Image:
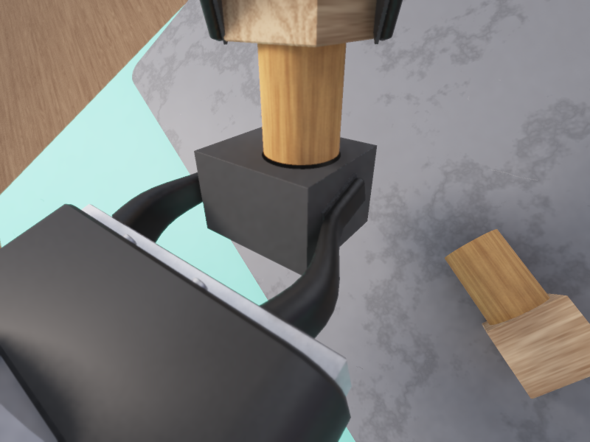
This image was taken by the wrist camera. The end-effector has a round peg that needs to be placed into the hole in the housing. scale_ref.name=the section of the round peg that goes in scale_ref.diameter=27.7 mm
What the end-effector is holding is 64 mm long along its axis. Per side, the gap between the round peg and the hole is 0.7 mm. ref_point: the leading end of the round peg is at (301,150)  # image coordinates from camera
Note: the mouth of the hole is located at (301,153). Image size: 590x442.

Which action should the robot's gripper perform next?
It's lined up and straight, so push it straight in.
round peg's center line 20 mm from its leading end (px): (301,93)
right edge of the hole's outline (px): (340,153)
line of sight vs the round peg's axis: 70 degrees
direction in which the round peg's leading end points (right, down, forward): [0.00, 0.85, 0.53]
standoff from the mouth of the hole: 1.1 mm
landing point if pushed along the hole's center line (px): (301,153)
